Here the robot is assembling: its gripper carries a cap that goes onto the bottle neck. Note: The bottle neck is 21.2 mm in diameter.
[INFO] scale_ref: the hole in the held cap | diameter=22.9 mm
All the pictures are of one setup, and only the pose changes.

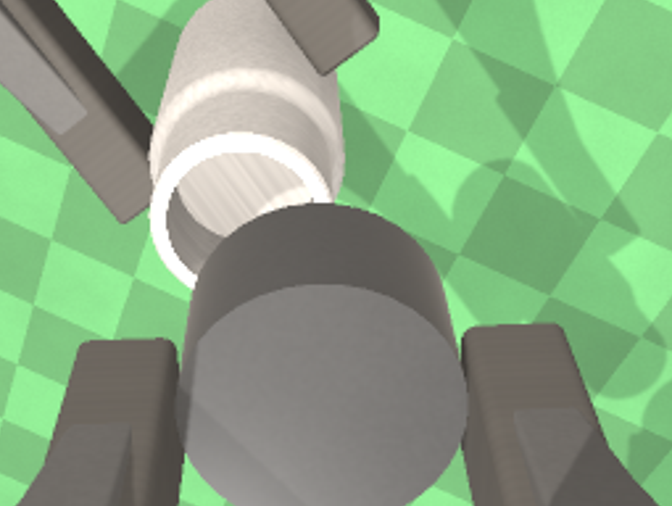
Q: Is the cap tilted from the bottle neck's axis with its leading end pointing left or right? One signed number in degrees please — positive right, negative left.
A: 0

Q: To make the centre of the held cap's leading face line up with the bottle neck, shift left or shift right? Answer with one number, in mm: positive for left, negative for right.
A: +8.4

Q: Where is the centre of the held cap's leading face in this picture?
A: (317, 320)

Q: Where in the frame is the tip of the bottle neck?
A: (241, 223)

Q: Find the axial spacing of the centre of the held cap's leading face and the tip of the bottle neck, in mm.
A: 17.8 mm

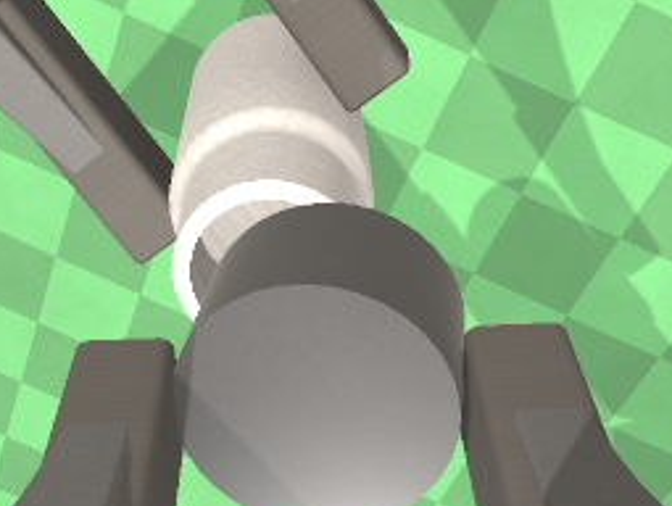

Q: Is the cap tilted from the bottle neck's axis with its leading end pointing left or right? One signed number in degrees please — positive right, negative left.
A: +8

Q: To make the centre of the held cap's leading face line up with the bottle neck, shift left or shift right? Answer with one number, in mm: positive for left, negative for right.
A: +6.8

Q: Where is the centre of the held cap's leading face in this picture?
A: (334, 320)

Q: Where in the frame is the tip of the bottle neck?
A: (269, 273)

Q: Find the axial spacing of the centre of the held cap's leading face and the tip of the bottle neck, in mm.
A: 8.8 mm

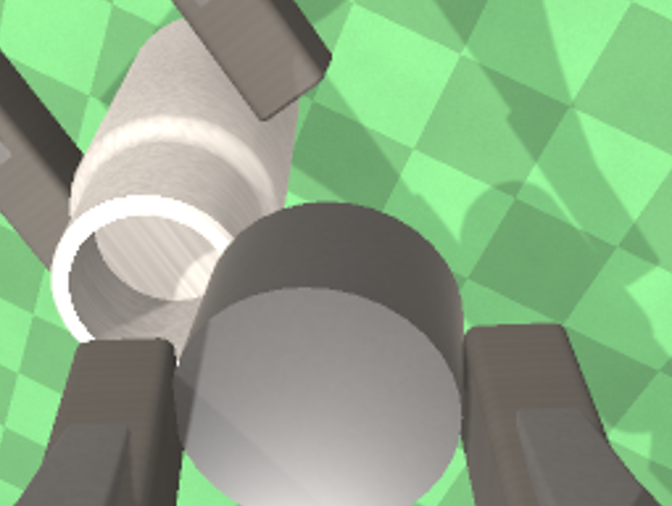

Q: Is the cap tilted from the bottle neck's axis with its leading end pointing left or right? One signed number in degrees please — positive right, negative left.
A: +4

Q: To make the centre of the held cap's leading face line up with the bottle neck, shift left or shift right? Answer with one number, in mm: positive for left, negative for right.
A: +18.9

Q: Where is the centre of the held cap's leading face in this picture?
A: (332, 318)

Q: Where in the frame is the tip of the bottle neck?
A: (151, 291)

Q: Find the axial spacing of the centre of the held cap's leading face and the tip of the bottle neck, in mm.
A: 1.1 mm

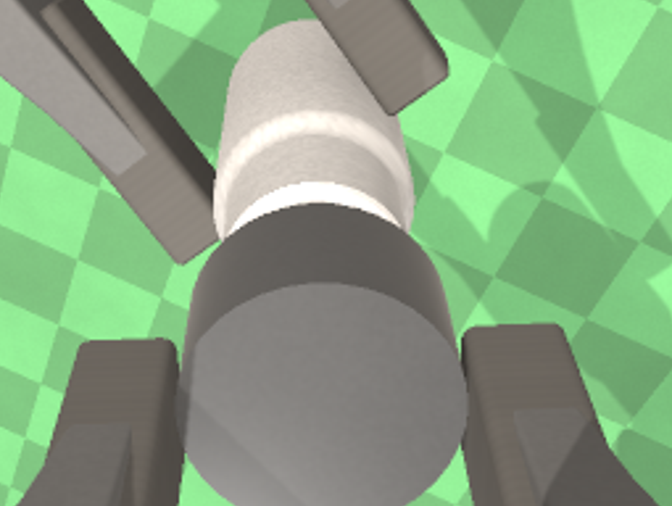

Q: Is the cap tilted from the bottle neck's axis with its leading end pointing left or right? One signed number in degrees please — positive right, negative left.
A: 0

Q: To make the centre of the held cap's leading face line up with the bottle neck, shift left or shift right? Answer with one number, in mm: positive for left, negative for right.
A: 0.0

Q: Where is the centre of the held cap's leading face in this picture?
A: (317, 321)

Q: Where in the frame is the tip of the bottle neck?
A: (315, 273)

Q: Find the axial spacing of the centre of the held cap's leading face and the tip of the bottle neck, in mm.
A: 10.9 mm

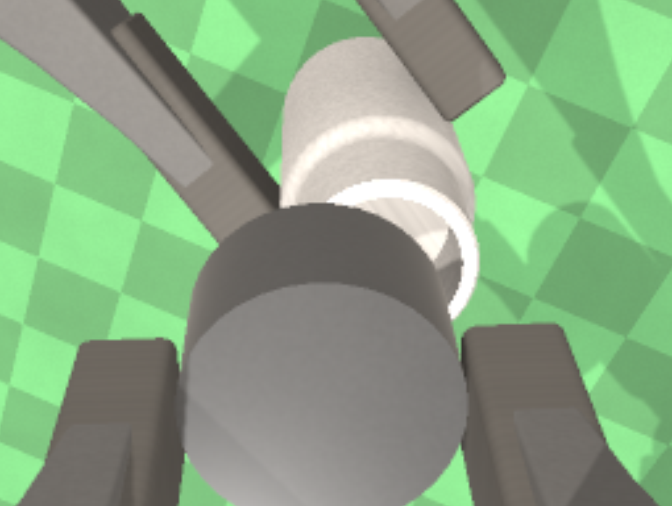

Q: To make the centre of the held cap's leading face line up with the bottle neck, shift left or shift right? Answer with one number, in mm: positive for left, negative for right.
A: -7.9

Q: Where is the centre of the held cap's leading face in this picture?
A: (317, 321)

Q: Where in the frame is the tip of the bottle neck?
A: (386, 269)

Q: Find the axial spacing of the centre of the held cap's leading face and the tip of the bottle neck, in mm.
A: 15.8 mm

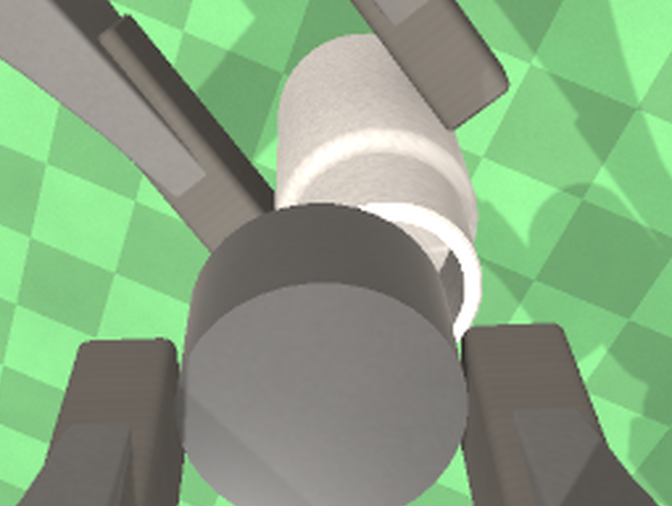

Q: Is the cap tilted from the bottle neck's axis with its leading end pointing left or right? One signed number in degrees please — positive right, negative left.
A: 0

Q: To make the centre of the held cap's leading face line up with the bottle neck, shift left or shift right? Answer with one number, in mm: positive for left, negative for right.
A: -7.5

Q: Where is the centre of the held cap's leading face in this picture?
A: (317, 321)

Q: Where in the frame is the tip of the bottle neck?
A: (385, 293)

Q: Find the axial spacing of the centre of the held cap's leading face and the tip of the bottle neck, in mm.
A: 9.8 mm

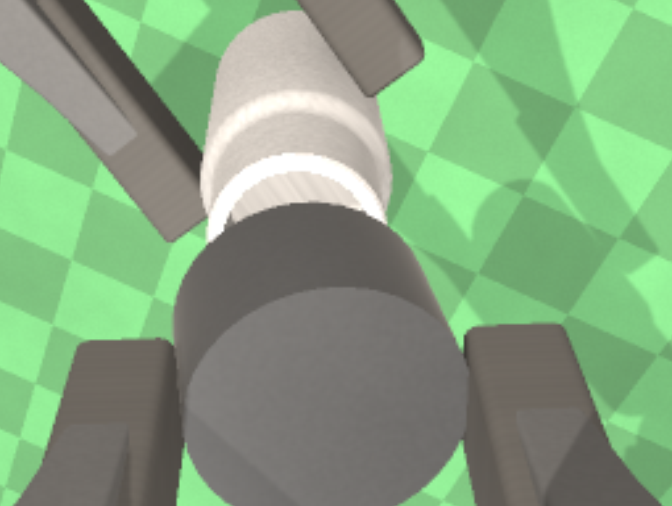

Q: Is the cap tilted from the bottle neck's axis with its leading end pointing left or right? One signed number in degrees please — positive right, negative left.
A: -7

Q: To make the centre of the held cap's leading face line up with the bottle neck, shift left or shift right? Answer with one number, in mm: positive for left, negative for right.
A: +0.2

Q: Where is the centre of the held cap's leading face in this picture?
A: (301, 319)

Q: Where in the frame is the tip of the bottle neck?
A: (297, 241)

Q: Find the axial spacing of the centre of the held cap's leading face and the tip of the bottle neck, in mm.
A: 19.7 mm
